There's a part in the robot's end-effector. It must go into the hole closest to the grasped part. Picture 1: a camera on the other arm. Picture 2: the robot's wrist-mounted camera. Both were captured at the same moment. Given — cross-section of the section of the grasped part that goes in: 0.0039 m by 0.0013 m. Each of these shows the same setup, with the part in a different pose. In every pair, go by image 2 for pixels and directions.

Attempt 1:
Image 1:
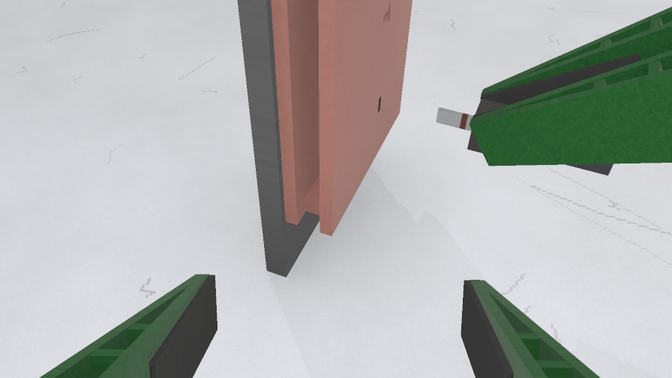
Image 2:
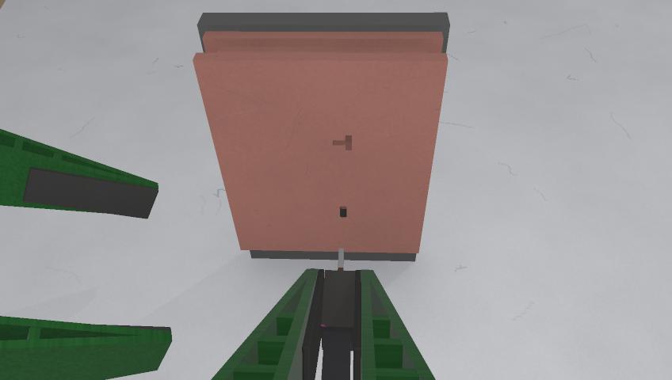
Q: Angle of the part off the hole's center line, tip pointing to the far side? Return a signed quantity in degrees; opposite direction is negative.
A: 0.0
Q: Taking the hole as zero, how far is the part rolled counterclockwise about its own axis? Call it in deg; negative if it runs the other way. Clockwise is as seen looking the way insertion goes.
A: -1.1
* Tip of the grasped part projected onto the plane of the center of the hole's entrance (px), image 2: (343, 208)

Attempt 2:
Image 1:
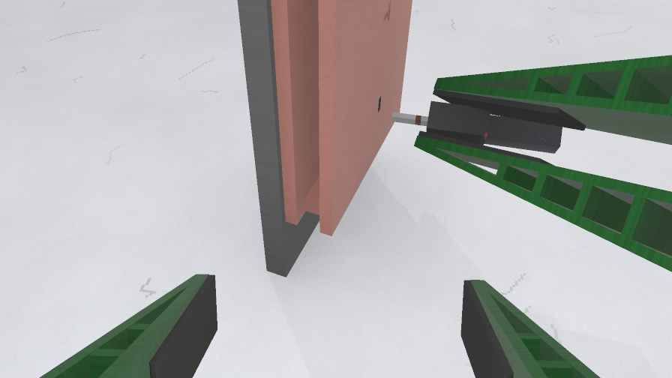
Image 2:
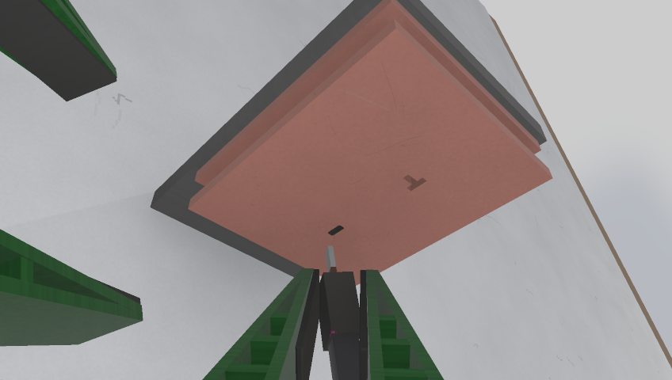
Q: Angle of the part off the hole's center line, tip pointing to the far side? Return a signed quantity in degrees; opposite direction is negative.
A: -5.5
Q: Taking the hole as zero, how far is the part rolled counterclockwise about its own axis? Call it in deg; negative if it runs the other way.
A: 33.2
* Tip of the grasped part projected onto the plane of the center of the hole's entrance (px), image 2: (328, 238)

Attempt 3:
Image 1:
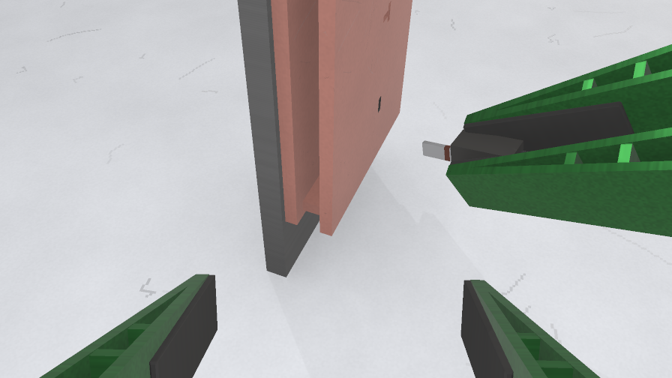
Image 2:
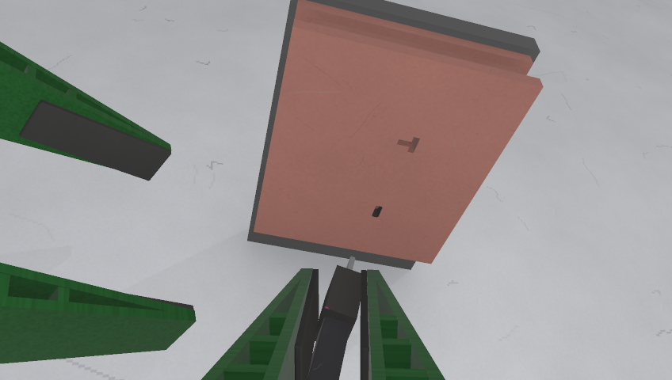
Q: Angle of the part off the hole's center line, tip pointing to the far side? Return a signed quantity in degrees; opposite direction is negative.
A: 15.4
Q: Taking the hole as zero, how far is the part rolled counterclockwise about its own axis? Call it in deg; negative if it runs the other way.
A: -0.9
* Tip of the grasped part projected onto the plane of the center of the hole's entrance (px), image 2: (352, 221)

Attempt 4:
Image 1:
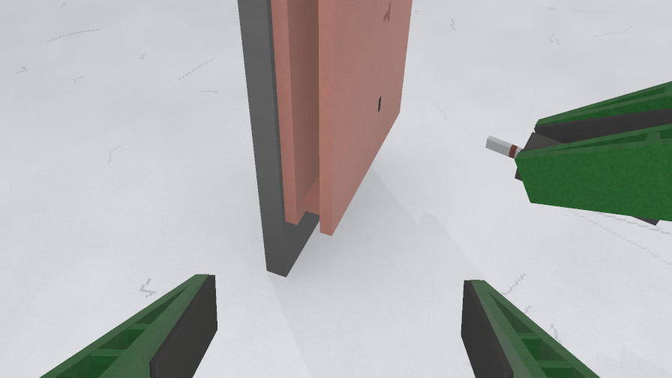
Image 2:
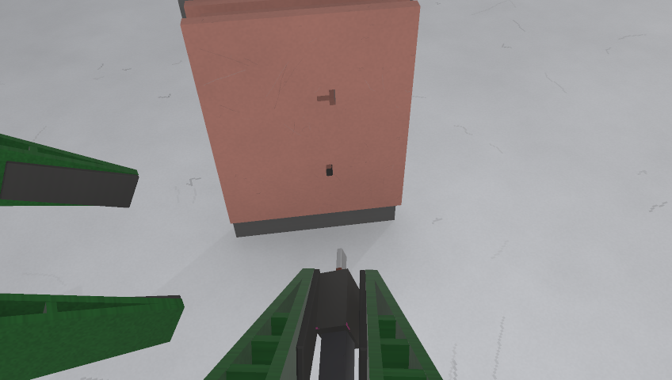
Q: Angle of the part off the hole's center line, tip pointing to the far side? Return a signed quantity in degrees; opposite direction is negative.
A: -0.2
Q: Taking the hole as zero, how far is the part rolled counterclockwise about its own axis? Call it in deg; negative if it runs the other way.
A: 18.1
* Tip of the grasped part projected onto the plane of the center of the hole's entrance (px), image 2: (328, 177)
